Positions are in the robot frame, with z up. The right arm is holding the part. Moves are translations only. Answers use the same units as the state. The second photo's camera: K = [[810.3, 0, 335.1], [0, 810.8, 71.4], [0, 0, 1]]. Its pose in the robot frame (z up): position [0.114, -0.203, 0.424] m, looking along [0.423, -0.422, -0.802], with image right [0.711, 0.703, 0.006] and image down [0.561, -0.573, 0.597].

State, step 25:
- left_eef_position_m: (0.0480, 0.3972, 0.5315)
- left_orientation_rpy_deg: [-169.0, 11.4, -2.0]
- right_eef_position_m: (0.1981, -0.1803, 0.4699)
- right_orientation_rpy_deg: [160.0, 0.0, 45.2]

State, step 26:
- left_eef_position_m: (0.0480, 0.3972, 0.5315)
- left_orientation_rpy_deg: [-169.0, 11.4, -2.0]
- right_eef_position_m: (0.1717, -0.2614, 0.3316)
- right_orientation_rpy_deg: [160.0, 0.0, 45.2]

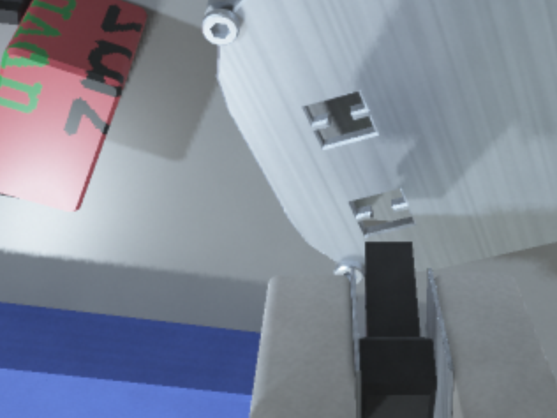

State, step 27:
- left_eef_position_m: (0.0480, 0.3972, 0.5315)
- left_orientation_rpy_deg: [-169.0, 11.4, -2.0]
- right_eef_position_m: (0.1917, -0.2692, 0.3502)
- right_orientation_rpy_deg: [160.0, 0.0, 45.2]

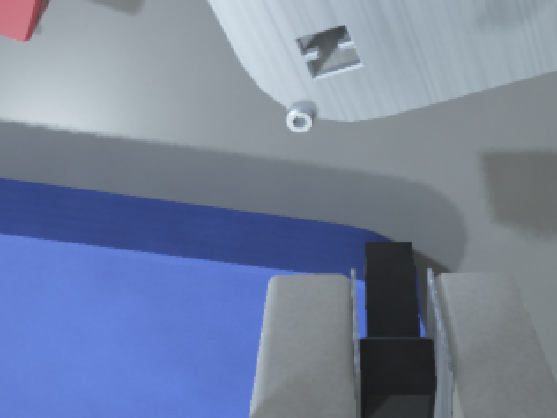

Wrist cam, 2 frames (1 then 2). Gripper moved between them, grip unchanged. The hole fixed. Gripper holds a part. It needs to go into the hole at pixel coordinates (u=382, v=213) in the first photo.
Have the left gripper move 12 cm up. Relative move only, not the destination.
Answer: (0.0000, 0.0000, 0.1200)
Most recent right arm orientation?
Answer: [160.0, 0.0, 45.2]
